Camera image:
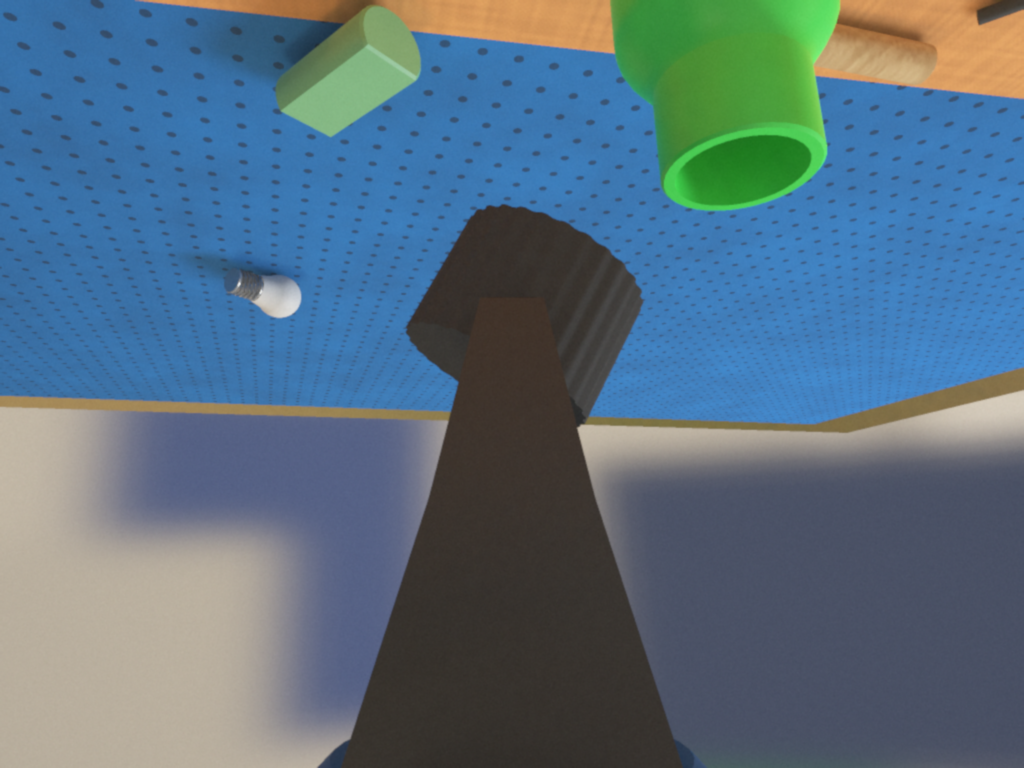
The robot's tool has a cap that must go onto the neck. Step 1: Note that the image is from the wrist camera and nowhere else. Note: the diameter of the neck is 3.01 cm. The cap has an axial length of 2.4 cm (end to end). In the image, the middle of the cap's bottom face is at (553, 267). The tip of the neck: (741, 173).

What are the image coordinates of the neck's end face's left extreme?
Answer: (663, 184)
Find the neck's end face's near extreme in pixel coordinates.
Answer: (748, 129)
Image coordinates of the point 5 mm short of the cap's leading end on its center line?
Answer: (541, 290)
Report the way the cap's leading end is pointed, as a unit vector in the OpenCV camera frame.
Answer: [0.45, -0.86, 0.25]
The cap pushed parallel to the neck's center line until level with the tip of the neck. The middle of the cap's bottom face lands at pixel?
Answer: (548, 181)
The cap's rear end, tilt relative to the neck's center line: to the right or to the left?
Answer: Left
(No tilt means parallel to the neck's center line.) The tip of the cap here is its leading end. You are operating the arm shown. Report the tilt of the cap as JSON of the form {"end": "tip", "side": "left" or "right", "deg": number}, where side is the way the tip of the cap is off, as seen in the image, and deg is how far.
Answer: {"end": "tip", "side": "right", "deg": 27.8}
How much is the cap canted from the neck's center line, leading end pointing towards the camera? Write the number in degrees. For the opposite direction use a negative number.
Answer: -8.9
